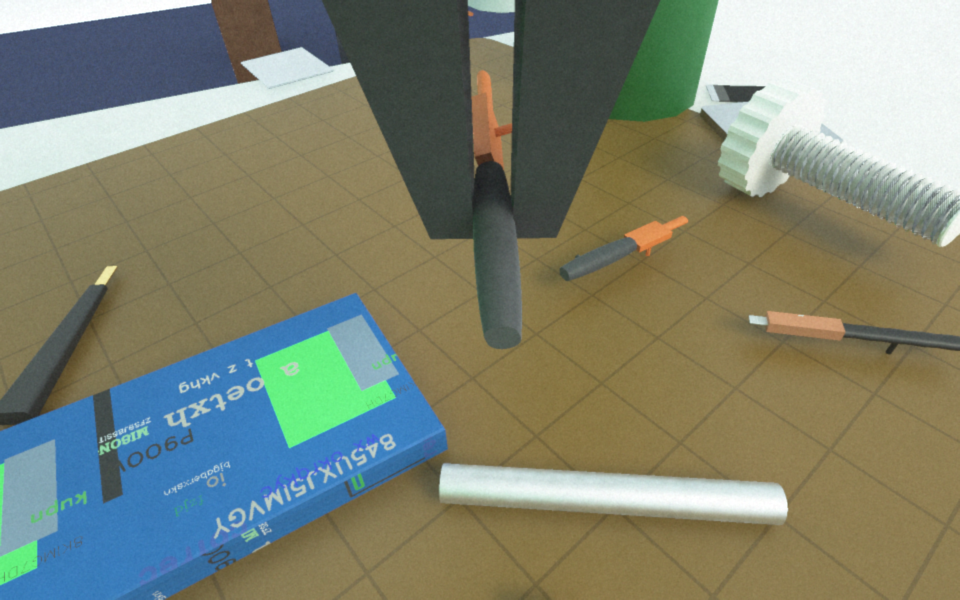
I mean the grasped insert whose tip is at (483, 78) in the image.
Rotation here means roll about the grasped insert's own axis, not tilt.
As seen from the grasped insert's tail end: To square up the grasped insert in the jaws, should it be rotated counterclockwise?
No
